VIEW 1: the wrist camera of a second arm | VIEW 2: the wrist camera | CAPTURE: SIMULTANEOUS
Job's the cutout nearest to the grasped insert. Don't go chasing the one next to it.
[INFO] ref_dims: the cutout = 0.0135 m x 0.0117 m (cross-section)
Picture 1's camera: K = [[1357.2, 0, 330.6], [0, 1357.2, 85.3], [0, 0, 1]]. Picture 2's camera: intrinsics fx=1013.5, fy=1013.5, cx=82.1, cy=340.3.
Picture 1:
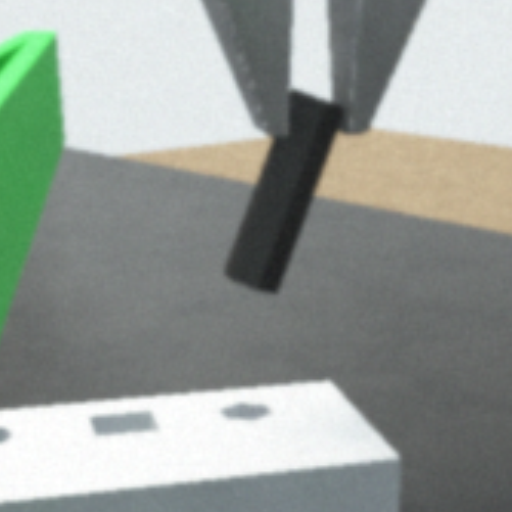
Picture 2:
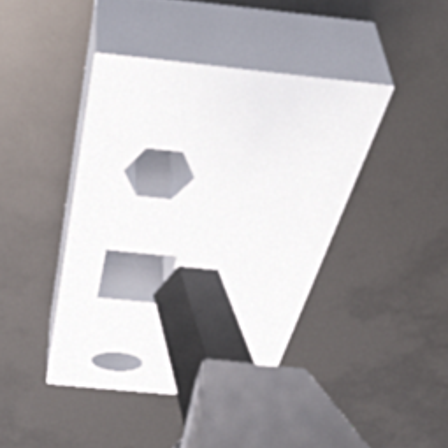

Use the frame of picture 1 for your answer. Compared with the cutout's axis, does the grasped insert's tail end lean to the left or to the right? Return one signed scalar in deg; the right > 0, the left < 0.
+20
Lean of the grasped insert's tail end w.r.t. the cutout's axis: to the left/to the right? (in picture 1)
Right
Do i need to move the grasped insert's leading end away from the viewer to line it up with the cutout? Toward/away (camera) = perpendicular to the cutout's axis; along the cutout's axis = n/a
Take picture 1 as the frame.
Yes
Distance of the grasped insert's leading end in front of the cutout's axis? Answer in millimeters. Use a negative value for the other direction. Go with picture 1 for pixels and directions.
+4.4
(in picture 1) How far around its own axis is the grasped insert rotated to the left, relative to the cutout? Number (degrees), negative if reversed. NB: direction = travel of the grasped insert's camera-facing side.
+1
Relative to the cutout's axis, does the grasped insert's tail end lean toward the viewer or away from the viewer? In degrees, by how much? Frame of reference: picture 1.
Away, 4°
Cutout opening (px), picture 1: (246, 411)
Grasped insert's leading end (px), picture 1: (250, 283)
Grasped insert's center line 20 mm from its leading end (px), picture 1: (282, 196)
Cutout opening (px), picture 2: (159, 174)
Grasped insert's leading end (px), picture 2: (192, 298)
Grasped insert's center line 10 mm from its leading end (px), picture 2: (201, 327)
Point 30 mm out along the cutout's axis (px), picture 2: (165, 295)
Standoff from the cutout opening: 30.2 mm
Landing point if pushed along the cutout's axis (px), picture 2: (183, 177)
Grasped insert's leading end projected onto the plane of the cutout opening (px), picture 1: (250, 418)
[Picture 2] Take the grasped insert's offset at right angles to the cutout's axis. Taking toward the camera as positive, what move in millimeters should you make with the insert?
1.1 mm
